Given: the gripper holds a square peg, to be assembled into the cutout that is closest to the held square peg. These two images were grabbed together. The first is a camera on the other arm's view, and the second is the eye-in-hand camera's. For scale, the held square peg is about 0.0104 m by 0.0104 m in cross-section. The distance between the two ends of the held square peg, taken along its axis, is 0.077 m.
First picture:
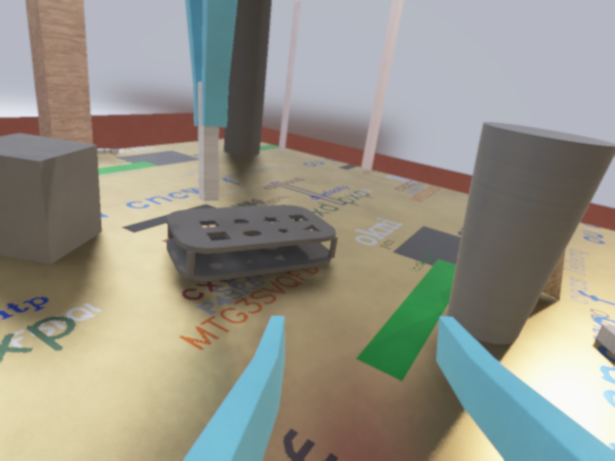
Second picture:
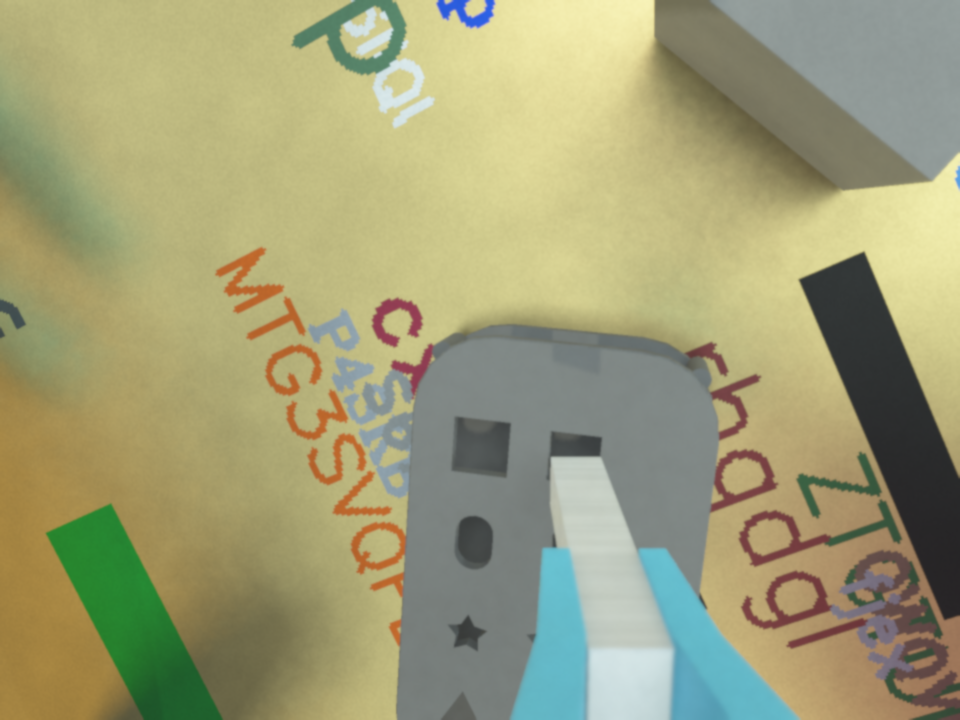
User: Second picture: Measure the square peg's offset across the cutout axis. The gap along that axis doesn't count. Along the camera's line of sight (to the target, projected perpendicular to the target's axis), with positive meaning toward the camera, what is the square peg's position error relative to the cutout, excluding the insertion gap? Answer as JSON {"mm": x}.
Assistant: {"mm": 1}
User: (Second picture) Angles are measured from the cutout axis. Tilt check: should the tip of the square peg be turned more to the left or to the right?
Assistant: right
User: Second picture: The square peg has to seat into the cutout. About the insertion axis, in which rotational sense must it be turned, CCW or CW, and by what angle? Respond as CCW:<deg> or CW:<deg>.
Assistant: CW:4
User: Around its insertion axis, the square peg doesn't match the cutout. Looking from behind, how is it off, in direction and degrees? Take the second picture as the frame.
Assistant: Counter-clockwise by 4°
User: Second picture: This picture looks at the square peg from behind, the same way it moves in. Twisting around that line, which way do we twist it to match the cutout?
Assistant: Clockwise.
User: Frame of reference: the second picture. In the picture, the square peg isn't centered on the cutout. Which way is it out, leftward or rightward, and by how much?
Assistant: Rightward, 2 mm
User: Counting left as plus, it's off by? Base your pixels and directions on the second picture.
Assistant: -2 mm
